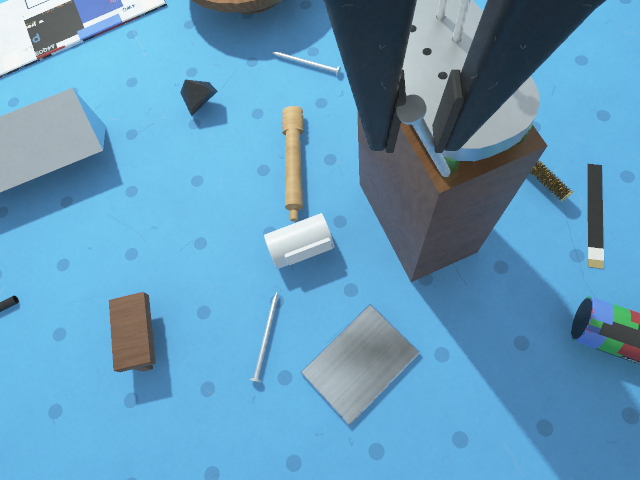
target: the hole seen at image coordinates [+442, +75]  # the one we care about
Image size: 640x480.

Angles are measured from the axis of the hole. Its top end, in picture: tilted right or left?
left
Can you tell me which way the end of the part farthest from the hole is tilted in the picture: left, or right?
Left
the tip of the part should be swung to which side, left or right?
left
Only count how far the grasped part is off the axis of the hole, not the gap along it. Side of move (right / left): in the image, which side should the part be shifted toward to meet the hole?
Left
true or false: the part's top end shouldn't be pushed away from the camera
false
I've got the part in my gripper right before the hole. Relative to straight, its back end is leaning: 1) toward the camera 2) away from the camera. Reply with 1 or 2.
1
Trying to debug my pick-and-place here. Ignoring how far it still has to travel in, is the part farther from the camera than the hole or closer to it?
Closer
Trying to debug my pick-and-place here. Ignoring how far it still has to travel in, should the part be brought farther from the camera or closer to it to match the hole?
Farther
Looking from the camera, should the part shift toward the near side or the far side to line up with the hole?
Far side
